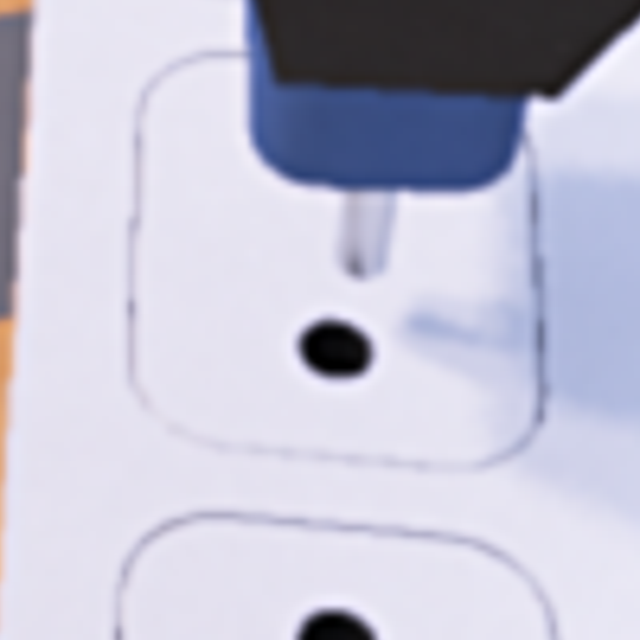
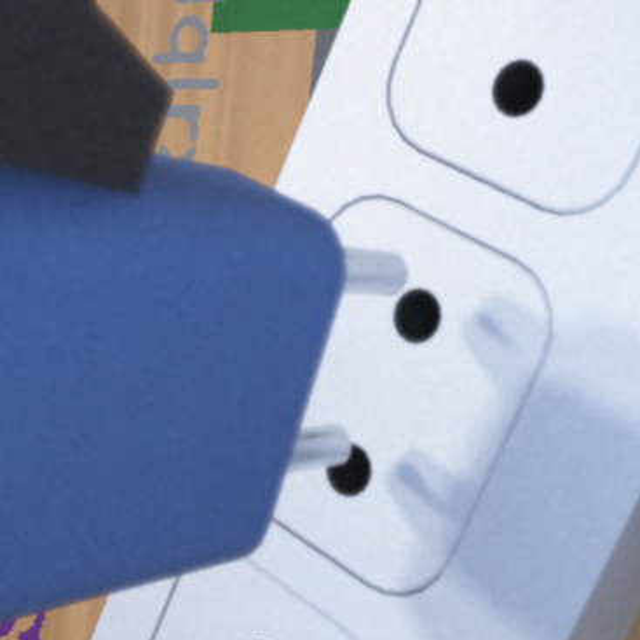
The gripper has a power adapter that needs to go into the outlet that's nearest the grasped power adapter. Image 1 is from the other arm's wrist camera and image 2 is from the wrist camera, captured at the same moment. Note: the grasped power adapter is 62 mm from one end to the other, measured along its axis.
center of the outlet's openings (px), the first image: (335, 251)
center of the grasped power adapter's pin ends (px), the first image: (356, 154)
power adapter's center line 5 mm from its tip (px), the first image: (361, 119)
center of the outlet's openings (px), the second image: (382, 394)
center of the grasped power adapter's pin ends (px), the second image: (364, 361)
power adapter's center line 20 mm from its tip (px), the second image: (216, 366)
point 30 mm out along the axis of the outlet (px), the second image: (183, 381)
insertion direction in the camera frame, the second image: [0.39, 0.01, 0.92]
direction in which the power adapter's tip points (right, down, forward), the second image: [0.46, -0.07, 0.89]
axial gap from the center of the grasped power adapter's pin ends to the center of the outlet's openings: 7 mm
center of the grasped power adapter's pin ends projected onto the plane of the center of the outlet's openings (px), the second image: (402, 365)
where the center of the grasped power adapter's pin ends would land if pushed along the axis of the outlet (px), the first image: (345, 213)

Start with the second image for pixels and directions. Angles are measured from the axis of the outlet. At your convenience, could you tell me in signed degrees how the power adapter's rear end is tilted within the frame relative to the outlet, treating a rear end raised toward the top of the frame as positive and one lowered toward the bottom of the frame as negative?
-5°

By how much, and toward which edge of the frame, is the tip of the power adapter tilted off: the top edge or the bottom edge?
5° toward the top edge

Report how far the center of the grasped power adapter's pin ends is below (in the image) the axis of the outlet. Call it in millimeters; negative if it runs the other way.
-3

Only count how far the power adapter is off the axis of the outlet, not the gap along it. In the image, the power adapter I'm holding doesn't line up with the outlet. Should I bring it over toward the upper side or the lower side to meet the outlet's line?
lower

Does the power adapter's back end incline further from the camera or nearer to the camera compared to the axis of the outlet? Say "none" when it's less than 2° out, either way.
further

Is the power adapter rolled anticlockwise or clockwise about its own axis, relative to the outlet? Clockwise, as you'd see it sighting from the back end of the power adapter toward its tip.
anticlockwise

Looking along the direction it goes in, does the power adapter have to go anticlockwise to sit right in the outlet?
No

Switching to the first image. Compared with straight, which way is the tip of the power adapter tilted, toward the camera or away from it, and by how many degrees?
Away from the camera, 7°

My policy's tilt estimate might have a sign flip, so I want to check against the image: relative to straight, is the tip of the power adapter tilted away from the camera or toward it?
The tip is tilted away from the camera.
